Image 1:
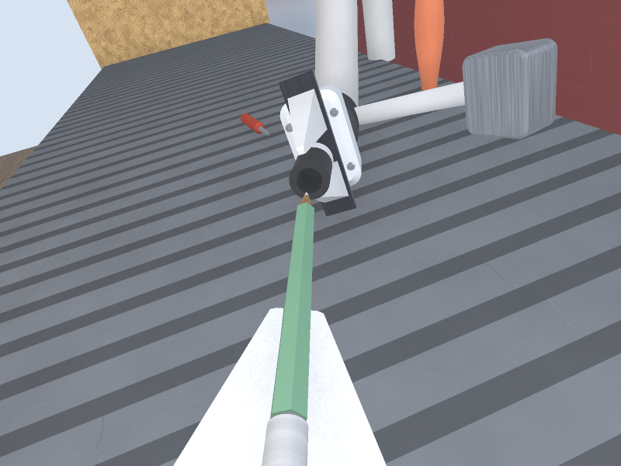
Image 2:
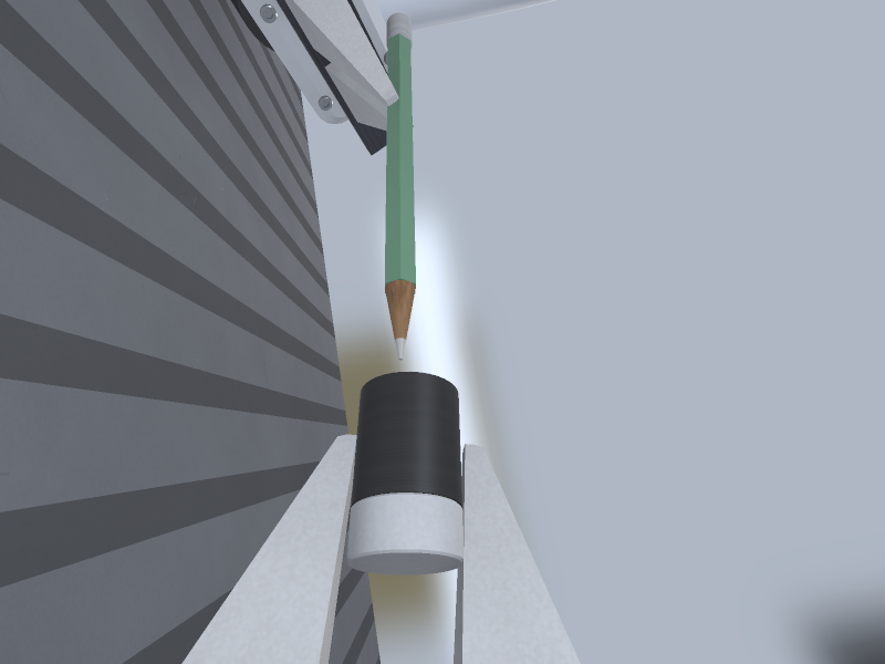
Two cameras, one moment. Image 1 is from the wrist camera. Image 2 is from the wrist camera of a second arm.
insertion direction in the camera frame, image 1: [0.10, -0.49, 0.86]
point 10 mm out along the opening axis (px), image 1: [306, 189]
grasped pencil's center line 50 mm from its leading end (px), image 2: [399, 181]
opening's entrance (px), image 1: [309, 181]
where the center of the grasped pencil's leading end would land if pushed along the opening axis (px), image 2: [399, 398]
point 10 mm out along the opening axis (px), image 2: [410, 352]
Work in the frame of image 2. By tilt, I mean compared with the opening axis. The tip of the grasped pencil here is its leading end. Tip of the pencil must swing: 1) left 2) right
1
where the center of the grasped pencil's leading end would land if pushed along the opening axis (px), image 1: [308, 185]
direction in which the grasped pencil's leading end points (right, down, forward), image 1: [0.02, -0.50, 0.86]
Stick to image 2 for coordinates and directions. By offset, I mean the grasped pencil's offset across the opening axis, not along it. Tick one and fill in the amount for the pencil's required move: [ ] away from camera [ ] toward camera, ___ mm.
Toward camera, 1 mm
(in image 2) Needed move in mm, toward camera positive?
1 mm
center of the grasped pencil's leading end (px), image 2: [400, 359]
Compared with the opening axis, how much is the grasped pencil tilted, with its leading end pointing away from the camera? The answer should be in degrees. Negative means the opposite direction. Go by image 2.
4
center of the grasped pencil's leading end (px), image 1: [306, 193]
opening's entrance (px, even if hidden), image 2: [409, 396]
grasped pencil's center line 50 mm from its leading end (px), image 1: [301, 255]
